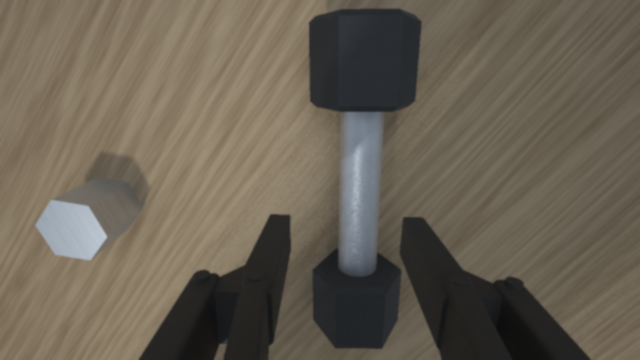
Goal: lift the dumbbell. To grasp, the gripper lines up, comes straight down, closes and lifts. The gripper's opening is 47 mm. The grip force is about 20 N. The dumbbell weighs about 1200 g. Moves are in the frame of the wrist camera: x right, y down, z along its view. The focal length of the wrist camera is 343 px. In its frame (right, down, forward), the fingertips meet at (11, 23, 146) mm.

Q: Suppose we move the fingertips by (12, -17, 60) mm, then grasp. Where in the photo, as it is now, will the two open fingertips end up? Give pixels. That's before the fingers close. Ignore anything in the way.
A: (319, 189) and (397, 191)

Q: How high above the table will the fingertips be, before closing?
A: 22 mm

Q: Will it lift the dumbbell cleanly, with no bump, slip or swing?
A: Yes.

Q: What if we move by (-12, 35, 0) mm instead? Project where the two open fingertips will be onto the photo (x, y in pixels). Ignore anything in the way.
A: (261, 316) and (371, 318)

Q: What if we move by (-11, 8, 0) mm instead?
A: (265, 252) and (376, 254)

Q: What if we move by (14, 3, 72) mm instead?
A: (322, 220) and (397, 221)

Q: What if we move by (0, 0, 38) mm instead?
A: (296, 222) and (384, 224)

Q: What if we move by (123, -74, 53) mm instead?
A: (510, 92) and (592, 94)

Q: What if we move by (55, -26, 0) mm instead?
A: (420, 172) and (530, 174)

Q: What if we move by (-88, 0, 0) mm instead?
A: (84, 233) and (194, 236)

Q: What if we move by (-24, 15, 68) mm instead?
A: (261, 240) and (336, 242)
